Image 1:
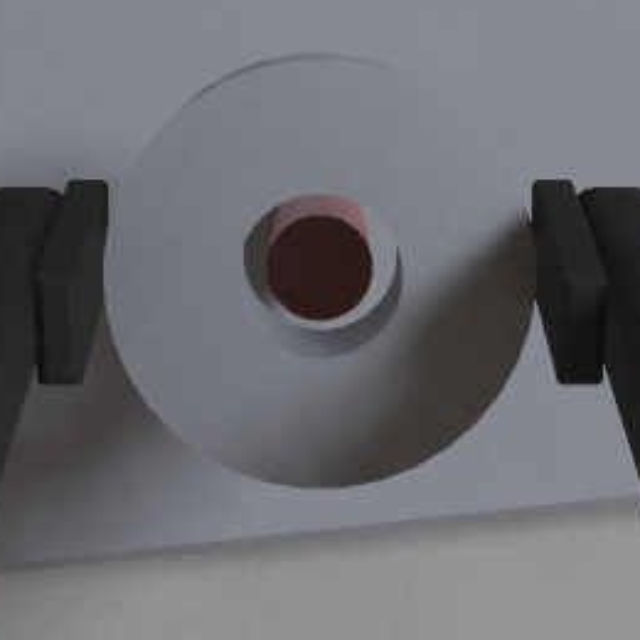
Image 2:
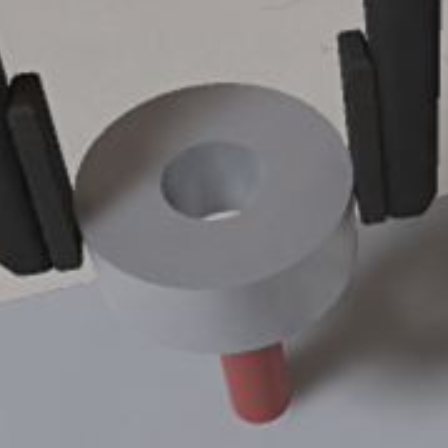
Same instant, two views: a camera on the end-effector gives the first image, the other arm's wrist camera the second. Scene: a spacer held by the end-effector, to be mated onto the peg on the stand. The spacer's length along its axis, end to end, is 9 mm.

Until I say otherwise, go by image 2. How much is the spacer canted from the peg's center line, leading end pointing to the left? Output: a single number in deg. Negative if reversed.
0
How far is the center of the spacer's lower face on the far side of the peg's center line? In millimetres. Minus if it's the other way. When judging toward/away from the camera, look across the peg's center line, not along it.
-1.7
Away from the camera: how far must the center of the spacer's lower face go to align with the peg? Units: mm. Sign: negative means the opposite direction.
1.7
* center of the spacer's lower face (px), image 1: (320, 253)
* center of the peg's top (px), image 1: (319, 268)
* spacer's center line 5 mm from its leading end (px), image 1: (320, 266)
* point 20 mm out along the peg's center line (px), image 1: (319, 322)
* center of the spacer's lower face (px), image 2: (228, 249)
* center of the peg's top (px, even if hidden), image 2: (236, 282)
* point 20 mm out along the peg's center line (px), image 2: (204, 127)
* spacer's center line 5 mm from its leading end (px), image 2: (220, 211)
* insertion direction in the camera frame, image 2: [-0.02, 0.60, 0.80]
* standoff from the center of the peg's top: 6.9 mm
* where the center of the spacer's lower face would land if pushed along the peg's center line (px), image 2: (238, 297)
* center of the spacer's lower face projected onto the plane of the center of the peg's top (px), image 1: (320, 238)
